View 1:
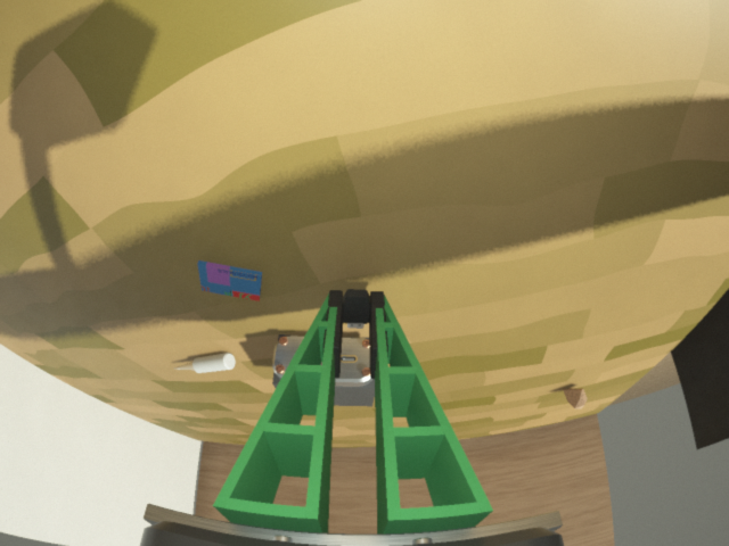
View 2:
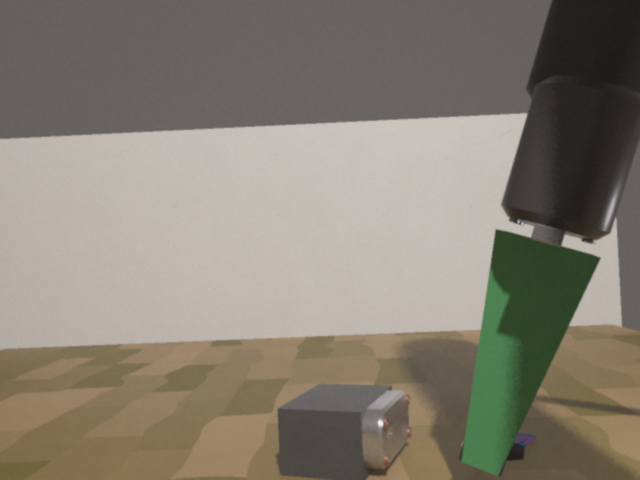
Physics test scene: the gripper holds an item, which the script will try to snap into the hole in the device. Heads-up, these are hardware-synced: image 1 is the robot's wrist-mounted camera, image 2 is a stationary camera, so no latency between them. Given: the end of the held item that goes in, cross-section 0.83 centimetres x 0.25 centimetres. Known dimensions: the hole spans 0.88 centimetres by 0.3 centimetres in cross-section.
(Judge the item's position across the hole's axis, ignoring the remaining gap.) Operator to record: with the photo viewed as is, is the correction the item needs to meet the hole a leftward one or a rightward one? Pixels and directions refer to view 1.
Leftward
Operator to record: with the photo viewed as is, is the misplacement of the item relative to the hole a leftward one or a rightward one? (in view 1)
Rightward
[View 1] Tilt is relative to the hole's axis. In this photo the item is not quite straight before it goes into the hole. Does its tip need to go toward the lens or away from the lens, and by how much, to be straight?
Away from the lens, 2.7°
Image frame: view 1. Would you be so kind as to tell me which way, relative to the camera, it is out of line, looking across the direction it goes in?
Away from the camera
